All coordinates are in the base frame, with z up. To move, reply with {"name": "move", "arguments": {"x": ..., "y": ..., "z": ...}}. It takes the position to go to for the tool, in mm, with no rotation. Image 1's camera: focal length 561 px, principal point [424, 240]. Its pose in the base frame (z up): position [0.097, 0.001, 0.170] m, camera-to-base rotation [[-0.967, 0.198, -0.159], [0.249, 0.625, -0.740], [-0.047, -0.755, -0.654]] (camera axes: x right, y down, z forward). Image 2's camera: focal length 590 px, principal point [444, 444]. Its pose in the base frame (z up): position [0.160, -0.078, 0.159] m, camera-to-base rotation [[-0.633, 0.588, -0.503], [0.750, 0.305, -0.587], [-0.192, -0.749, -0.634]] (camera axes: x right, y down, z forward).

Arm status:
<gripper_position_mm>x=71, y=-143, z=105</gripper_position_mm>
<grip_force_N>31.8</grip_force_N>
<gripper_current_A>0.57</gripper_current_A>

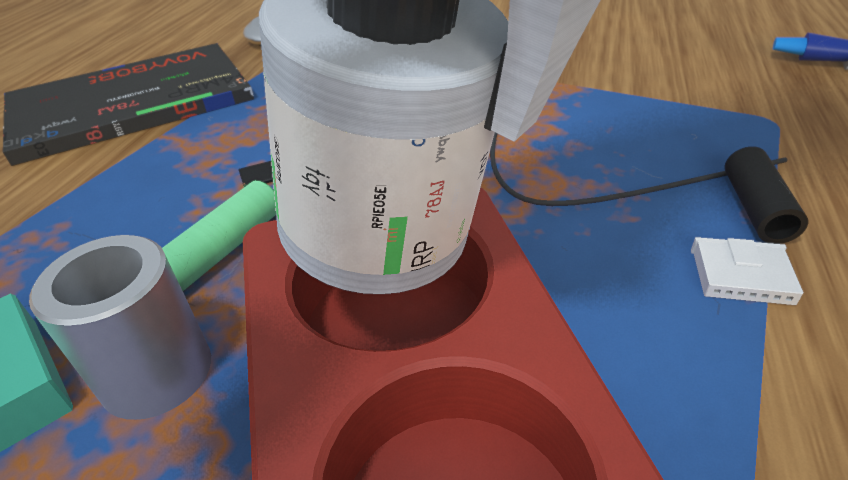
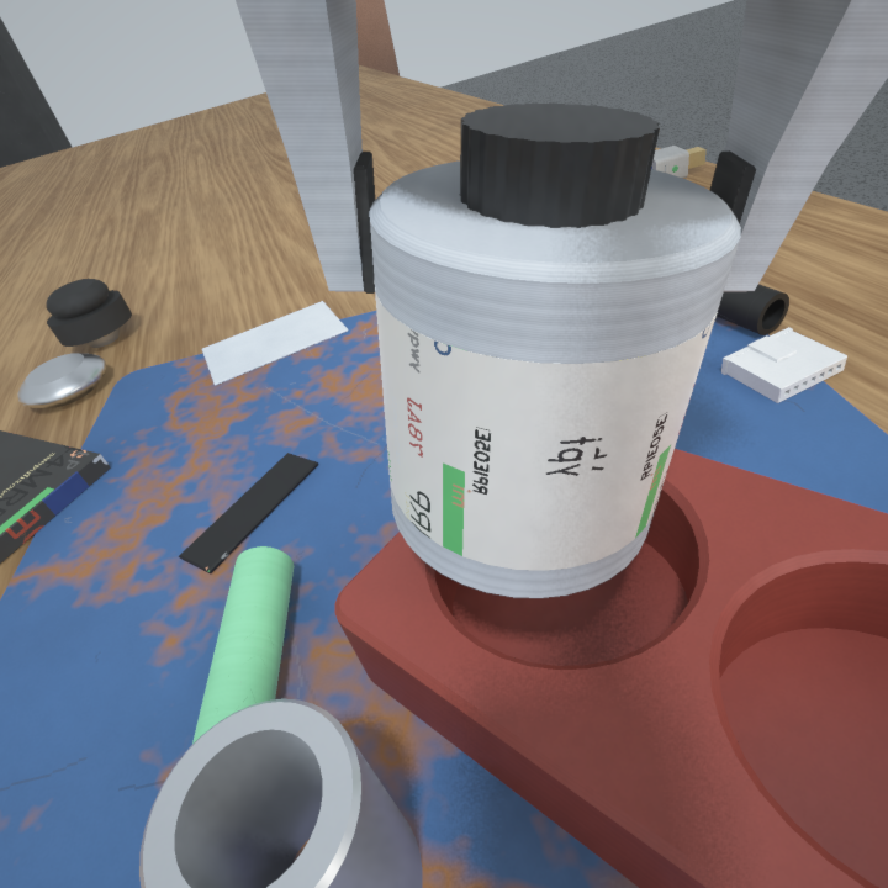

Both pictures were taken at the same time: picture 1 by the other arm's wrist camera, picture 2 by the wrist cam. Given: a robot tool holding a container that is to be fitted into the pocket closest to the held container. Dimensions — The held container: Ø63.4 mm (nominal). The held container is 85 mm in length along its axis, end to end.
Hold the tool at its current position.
{"name": "move", "arguments": {"x": 71, "y": -143, "z": 105}}
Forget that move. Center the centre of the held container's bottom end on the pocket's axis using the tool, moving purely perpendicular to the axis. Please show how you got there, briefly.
Now at x=71, y=-143, z=105
Move by x=-2, y=10, z=0
x: 71 - 2 = 69
y: -143 + 10 = -133
z: 105 + 0 = 105
=> {"name": "move", "arguments": {"x": 69, "y": -133, "z": 105}}
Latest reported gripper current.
0.57 A
